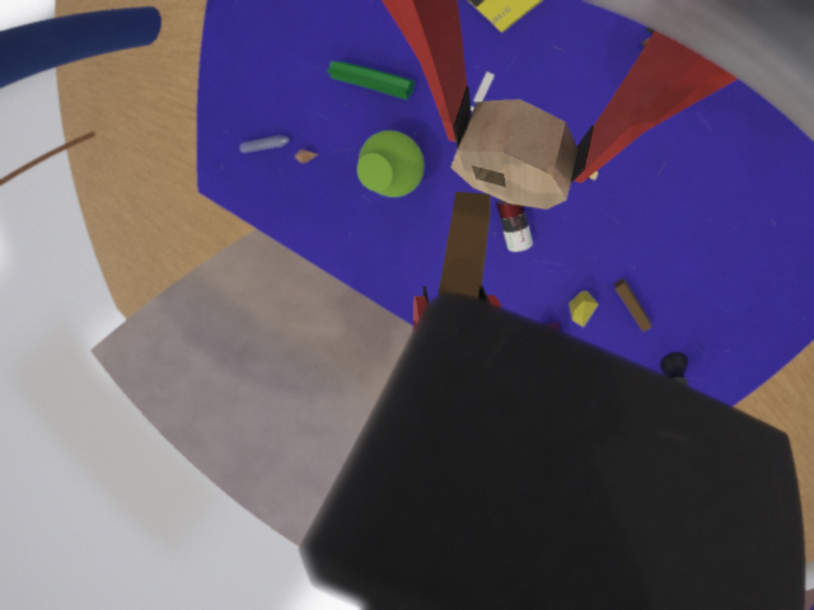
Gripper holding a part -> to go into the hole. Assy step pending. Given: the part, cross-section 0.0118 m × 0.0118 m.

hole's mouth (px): (489, 176)
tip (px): (473, 202)
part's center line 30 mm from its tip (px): (462, 279)
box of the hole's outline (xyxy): [471, 165, 505, 187]
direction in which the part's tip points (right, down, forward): [0.21, -0.95, 0.25]
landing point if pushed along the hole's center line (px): (483, 172)
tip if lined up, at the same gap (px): (479, 205)
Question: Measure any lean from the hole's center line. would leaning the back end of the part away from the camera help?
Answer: yes
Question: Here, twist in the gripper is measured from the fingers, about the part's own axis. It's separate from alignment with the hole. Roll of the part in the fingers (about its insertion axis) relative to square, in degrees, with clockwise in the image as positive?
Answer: -16°
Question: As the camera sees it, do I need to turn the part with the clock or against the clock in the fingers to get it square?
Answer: with
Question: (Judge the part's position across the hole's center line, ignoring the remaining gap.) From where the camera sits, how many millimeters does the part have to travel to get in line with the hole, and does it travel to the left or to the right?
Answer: 2.3 mm, to the right
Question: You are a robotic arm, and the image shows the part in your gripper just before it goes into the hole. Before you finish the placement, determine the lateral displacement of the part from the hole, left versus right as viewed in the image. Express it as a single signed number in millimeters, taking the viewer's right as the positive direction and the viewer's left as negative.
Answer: -2.3 mm
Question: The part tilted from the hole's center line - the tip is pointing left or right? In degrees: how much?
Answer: left, 10 deg
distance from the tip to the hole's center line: 2.7 mm
